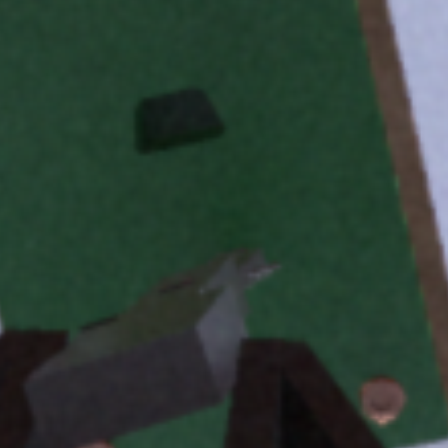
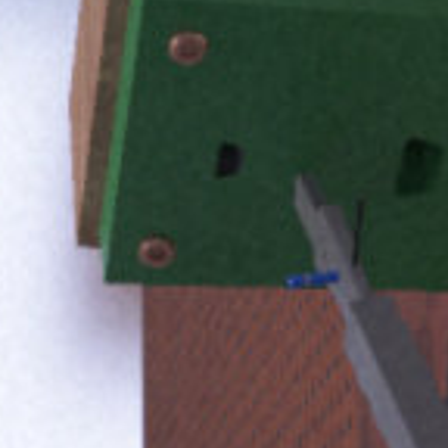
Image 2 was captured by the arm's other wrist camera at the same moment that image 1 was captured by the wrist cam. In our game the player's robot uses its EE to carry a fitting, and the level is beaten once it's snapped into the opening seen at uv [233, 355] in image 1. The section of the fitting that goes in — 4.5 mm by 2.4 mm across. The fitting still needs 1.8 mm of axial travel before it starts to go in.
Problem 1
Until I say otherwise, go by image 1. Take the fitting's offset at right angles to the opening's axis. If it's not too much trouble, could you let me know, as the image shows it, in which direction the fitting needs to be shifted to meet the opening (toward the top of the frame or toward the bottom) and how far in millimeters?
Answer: Toward the bottom of the frame, 9 mm
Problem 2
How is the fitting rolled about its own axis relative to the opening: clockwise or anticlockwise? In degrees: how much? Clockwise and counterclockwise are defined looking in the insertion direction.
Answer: 6 degrees anticlockwise
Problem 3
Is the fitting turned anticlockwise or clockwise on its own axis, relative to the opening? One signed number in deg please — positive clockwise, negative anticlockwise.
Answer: -6
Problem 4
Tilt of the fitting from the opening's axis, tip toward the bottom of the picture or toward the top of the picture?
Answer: down
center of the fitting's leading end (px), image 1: (231, 264)
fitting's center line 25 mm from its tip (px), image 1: (201, 299)
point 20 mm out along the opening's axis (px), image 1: (218, 420)
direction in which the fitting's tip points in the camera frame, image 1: [0.07, -0.11, 0.99]
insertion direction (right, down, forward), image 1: [0.04, -0.22, 0.97]
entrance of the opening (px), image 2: (229, 160)
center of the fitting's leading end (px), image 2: (305, 188)
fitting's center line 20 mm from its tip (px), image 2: (359, 303)
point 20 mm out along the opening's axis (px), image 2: (253, 274)
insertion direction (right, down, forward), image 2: [-0.17, -0.45, 0.88]
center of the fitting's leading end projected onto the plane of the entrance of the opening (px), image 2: (302, 178)
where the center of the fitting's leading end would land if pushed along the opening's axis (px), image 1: (232, 259)
